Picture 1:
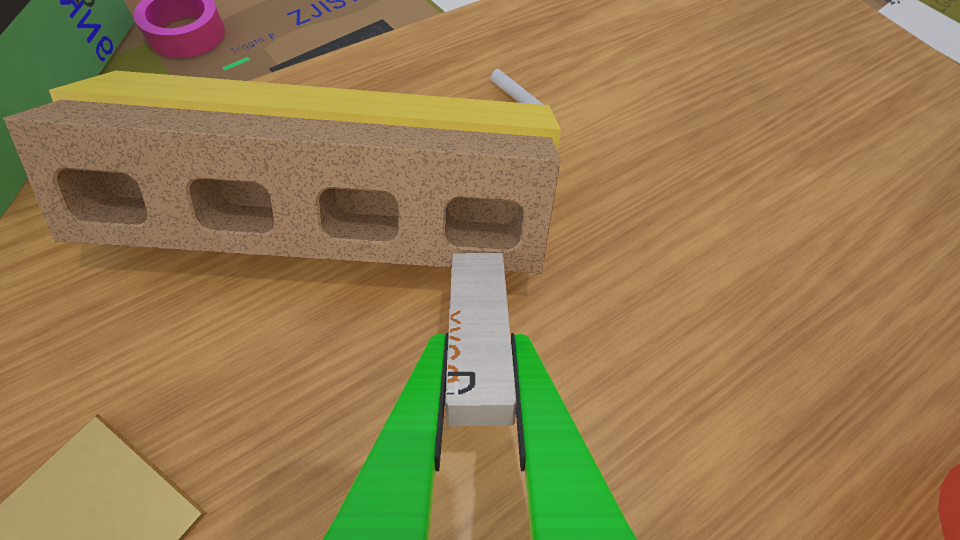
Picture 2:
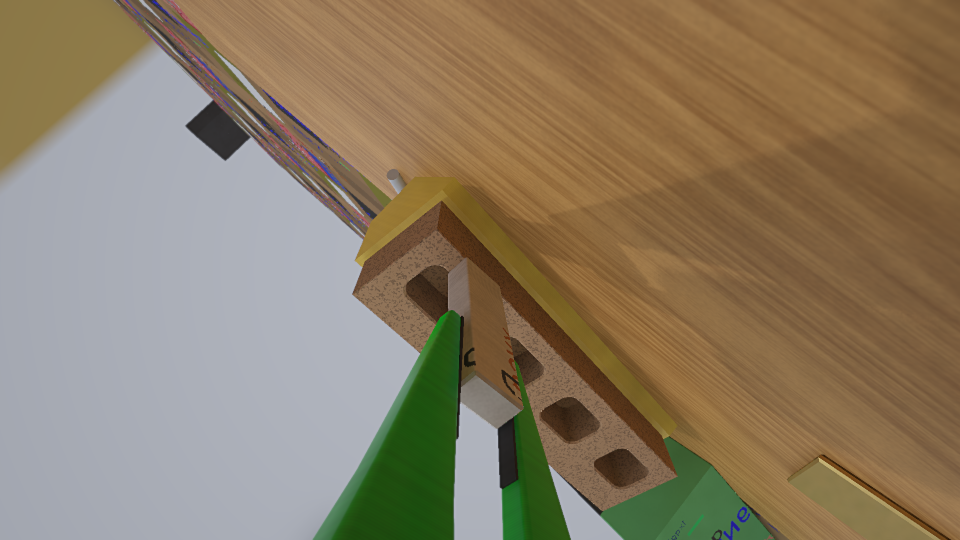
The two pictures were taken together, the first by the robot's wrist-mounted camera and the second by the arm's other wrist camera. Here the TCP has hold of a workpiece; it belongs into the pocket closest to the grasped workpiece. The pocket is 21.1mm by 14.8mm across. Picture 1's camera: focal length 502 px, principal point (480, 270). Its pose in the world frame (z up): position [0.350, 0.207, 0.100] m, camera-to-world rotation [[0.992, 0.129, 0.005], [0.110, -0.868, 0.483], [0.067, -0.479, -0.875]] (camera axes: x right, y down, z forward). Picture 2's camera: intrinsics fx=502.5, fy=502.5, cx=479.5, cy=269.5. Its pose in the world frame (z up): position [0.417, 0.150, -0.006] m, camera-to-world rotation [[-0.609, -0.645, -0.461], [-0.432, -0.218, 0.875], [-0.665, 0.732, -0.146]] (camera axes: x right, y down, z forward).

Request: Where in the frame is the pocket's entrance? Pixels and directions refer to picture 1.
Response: (483, 225)

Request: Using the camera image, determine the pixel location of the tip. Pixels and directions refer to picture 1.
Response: (477, 263)

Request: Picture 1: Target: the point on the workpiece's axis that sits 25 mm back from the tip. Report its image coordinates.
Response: (478, 323)

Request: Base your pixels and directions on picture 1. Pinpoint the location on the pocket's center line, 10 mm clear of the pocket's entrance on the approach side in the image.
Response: (484, 242)

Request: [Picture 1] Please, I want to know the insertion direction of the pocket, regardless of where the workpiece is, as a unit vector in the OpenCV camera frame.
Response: [0.00, -0.52, 0.85]

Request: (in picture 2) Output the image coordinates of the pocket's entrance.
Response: (442, 298)

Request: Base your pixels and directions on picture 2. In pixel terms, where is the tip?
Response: (474, 279)

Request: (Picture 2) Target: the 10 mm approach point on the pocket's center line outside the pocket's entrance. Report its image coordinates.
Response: (439, 318)

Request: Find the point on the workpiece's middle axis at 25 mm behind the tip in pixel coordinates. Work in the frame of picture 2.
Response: (478, 327)

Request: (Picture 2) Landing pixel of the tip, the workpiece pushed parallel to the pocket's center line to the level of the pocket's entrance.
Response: (474, 278)

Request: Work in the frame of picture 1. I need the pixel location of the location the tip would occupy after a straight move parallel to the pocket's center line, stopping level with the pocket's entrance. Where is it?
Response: (477, 262)

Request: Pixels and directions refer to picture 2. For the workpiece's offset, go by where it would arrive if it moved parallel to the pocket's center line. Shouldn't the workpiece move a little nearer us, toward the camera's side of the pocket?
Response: No

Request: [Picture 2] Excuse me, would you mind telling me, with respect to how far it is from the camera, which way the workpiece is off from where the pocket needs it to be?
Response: Too near the camera

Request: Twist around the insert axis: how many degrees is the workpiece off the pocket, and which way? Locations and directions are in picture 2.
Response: 4°, counterclockwise

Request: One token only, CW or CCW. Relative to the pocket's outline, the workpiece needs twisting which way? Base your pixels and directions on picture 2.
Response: CW

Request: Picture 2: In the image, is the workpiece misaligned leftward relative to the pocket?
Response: No

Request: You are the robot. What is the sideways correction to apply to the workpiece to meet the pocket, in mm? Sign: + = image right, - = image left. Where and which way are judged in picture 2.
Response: -9 mm

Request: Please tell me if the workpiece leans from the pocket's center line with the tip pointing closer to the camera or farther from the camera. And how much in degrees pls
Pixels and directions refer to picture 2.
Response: 5° farther

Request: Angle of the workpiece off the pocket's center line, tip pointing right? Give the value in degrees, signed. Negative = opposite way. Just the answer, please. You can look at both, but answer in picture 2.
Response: -3

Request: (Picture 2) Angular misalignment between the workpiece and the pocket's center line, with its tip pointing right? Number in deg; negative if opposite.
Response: -3

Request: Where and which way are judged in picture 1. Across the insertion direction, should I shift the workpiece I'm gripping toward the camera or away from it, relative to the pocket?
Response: I should shift it toward the camera.
